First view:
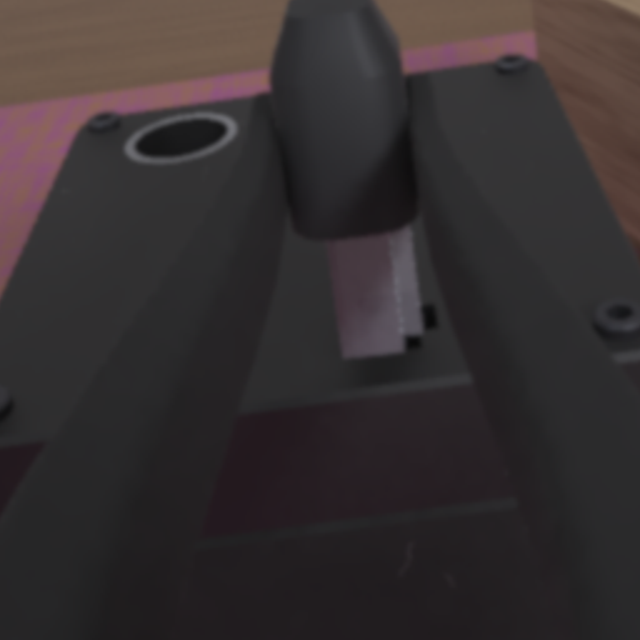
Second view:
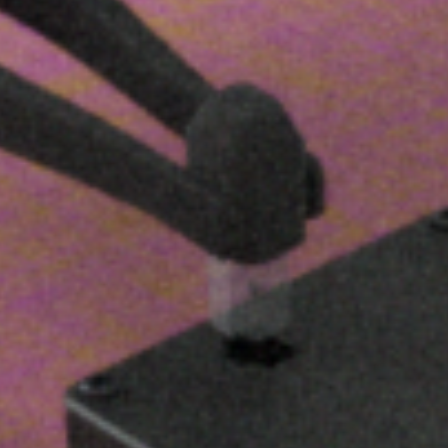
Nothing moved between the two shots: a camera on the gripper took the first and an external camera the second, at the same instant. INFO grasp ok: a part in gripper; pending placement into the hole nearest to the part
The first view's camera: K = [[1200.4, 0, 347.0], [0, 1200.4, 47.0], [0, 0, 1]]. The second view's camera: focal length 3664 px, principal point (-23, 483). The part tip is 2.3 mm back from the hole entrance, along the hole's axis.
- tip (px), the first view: (372, 328)
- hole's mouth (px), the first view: (388, 322)
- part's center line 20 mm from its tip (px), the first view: (350, 163)
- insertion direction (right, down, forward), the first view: [0.14, 0.93, 0.34]
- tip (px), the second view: (248, 319)
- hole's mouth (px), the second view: (259, 346)
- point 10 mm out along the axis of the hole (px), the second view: (256, 289)
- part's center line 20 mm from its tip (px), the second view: (246, 207)
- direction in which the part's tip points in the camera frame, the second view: [0.06, 0.80, 0.59]
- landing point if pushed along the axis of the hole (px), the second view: (249, 331)
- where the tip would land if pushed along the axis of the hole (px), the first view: (375, 345)
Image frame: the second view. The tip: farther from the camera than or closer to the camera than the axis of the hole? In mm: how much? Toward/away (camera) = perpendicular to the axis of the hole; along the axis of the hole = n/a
4.4 mm farther
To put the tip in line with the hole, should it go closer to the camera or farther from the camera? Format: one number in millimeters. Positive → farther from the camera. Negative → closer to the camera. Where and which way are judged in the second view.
-4.4
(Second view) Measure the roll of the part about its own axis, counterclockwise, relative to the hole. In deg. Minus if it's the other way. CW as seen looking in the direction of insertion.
-1
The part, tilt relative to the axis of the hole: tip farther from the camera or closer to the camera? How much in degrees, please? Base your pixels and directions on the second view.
3° farther
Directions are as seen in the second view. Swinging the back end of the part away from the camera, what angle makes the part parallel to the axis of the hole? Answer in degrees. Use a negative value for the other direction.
3
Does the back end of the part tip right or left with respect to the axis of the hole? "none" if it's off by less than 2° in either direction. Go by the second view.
none
